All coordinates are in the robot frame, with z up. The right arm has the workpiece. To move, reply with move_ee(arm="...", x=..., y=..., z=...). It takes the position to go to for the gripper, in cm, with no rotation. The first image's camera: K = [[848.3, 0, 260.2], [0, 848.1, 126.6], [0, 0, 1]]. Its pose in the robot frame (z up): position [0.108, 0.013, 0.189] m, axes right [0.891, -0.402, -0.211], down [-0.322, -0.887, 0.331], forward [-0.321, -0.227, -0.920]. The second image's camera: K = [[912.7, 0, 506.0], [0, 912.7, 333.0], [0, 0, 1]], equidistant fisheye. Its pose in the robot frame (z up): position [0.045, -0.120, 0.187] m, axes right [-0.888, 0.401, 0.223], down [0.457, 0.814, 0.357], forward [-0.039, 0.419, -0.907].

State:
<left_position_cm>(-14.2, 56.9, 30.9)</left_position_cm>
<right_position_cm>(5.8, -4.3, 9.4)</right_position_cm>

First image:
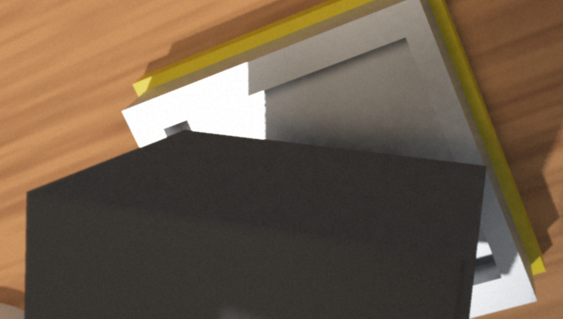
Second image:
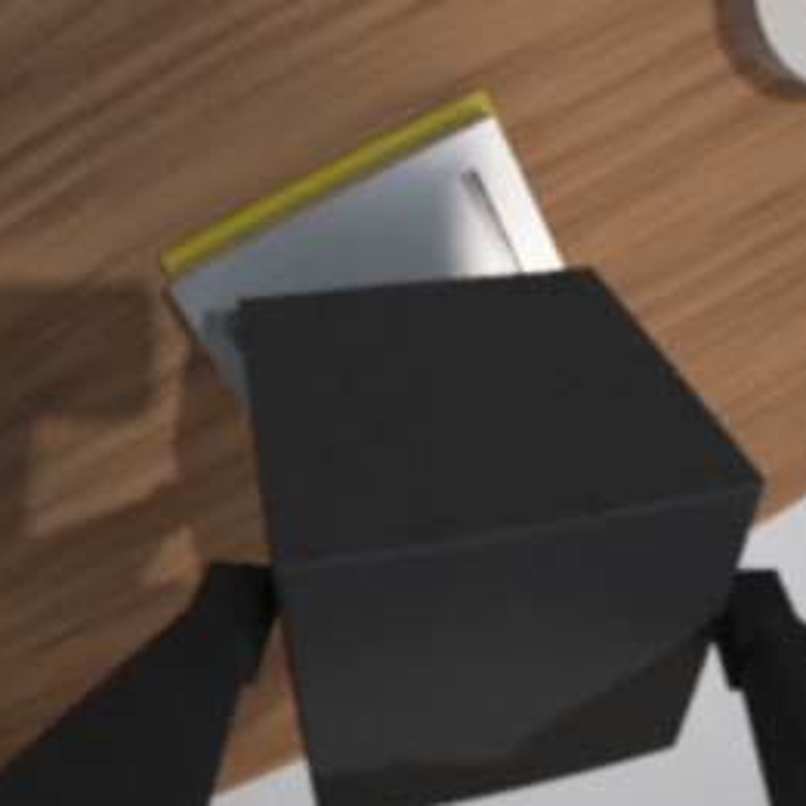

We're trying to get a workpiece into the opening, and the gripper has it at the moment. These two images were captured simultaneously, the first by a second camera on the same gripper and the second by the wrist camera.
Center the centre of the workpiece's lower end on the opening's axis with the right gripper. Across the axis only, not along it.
move_ee(arm="right", x=5.7, y=-4.0, z=9.4)

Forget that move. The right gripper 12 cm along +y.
move_ee(arm="right", x=5.8, y=7.7, z=9.4)
